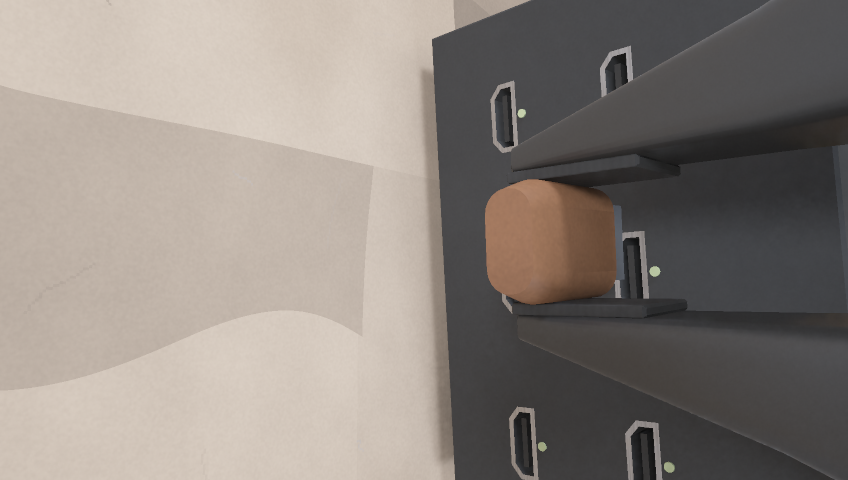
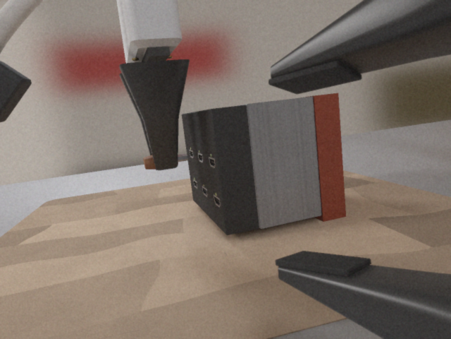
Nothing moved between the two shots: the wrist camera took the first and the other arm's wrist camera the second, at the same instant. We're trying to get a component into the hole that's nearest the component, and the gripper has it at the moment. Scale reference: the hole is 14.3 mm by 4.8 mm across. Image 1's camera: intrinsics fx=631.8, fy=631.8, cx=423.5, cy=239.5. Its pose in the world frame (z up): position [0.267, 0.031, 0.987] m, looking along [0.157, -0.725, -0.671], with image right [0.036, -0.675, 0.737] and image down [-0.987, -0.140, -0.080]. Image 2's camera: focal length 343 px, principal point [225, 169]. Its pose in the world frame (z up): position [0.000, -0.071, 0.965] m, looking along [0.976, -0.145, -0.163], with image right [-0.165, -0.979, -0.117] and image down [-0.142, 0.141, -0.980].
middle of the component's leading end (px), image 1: [612, 243]
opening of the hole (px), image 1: [630, 272]
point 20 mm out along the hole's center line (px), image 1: [583, 275]
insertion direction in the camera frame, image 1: [0.67, 0.01, 0.74]
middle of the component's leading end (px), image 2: [186, 157]
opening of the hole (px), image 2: [200, 157]
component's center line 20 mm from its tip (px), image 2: [162, 160]
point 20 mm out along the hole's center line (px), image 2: [176, 161]
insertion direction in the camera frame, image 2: [0.95, -0.16, 0.27]
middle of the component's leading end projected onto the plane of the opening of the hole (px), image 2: [198, 155]
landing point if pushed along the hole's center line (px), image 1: [635, 243]
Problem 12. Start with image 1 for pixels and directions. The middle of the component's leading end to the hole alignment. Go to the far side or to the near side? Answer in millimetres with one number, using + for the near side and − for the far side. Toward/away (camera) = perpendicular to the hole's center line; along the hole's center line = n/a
-1.2
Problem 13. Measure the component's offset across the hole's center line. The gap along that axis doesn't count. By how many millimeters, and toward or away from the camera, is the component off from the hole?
1.2 mm toward the camera.
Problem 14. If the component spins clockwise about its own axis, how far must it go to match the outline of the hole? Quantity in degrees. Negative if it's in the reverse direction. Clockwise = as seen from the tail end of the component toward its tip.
-1
